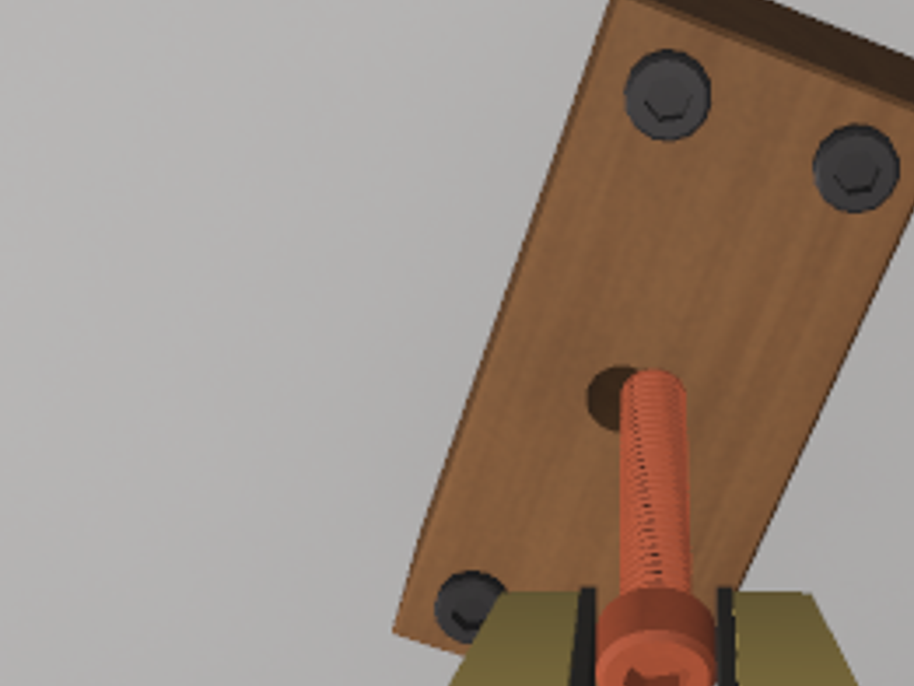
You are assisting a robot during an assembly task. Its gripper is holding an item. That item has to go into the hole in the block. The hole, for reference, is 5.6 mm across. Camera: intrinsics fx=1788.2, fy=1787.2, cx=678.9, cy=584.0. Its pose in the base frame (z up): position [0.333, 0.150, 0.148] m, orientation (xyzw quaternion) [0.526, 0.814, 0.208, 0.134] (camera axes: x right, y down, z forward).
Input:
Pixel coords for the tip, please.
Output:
(653,393)
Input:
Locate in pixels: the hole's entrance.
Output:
(621,399)
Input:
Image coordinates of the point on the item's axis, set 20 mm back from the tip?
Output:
(655,567)
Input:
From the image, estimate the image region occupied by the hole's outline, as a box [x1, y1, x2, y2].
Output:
[585, 365, 657, 432]
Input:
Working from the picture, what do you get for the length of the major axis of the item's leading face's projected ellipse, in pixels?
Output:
63
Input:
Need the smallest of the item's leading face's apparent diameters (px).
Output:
51
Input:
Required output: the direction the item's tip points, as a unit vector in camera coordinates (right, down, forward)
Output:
[-0.02, -0.67, 0.74]
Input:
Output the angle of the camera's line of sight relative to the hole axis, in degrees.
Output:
22.8
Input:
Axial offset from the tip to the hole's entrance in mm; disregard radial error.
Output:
2 mm
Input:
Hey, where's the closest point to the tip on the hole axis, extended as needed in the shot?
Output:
(621,407)
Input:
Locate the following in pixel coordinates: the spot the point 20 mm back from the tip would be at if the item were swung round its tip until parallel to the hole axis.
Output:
(649,509)
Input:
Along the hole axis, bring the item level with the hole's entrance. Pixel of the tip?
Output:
(653,385)
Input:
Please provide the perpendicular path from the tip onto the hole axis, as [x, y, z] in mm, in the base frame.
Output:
[2.1, -1.8, 0.0]
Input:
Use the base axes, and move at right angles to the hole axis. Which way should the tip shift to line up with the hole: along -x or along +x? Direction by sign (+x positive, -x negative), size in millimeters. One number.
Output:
2
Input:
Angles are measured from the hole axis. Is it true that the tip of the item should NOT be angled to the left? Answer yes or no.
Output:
yes
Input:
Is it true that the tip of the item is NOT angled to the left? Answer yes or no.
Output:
no
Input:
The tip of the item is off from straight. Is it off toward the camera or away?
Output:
toward
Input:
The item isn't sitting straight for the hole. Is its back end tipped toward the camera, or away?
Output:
Away
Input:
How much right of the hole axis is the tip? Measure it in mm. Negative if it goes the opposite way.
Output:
2
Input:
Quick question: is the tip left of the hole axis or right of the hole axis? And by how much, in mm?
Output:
2 mm right
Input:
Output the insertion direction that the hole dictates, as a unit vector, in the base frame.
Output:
[0.00, 0.00, -1.00]
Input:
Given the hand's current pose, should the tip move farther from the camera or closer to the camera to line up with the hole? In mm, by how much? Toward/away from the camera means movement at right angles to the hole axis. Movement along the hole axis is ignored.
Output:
1 mm farther
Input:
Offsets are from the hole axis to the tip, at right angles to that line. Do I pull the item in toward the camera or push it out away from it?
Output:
Push it out away from the camera, 1 mm.
